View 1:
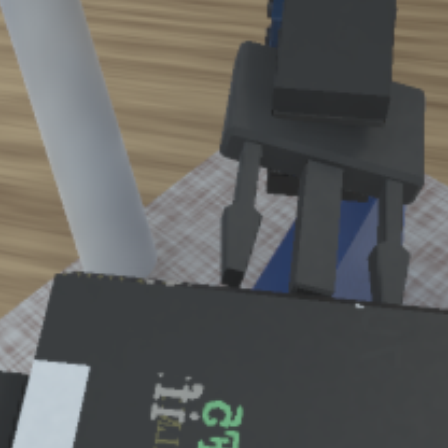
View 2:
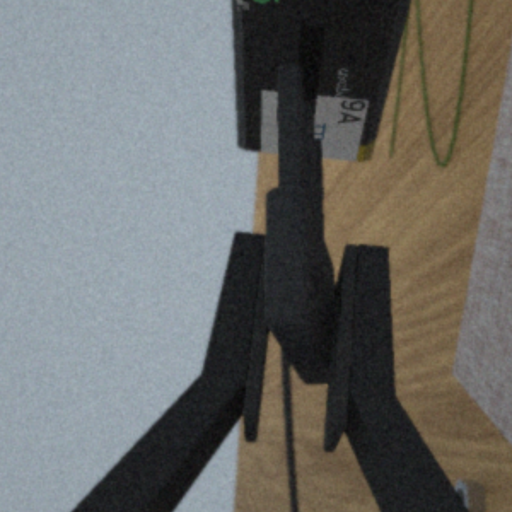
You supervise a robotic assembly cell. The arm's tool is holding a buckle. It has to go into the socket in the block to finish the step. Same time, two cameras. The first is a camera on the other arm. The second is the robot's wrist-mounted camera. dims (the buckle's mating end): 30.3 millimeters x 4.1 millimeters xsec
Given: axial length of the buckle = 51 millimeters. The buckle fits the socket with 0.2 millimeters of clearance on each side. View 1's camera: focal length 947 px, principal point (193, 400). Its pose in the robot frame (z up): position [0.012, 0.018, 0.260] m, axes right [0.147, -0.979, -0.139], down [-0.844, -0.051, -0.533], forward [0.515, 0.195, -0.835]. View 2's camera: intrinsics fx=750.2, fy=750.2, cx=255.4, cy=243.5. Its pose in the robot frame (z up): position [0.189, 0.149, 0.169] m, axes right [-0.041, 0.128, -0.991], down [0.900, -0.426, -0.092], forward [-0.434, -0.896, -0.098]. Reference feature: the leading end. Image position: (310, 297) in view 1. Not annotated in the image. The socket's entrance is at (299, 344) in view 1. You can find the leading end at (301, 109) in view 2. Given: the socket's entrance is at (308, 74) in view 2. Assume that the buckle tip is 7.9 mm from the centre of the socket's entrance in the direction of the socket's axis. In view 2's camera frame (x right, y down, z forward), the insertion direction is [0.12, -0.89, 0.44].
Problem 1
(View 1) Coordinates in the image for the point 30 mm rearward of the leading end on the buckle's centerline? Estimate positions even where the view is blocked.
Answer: (322, 158)
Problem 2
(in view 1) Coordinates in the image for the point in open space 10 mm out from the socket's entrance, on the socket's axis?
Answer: (304, 288)
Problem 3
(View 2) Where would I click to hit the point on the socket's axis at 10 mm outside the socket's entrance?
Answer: (304, 115)
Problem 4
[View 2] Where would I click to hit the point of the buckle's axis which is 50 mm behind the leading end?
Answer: (304, 352)
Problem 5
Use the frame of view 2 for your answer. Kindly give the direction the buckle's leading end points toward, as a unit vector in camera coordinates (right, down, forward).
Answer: [0.02, -0.89, 0.45]
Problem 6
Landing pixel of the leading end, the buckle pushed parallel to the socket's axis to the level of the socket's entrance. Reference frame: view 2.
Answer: (305, 77)
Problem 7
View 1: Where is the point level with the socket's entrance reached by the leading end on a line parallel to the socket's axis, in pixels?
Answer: (306, 343)
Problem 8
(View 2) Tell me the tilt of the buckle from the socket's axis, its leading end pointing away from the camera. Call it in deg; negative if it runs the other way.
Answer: 0
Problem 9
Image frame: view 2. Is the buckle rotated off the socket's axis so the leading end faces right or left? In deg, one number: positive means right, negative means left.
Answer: -6
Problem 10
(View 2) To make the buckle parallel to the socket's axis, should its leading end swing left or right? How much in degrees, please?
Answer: Right, 6°
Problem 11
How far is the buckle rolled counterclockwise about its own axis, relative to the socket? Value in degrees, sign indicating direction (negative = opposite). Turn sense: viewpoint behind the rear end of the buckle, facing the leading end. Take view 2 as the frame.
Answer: 13
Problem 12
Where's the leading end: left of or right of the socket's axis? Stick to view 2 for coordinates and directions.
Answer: Left
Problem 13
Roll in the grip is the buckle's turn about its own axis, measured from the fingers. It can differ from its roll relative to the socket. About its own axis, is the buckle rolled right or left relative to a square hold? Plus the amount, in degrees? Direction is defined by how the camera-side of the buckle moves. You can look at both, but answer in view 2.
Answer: Left, 13°
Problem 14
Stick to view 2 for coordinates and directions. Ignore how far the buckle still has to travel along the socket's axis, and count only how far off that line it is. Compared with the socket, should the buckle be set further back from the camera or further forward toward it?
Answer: Further forward
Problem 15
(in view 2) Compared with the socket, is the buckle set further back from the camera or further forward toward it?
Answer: Further back
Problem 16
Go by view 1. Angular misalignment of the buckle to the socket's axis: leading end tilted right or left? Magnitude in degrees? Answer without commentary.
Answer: 0°
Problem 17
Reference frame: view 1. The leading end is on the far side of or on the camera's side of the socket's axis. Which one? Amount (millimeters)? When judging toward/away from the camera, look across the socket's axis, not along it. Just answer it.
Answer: Camera's side, 0.6 mm
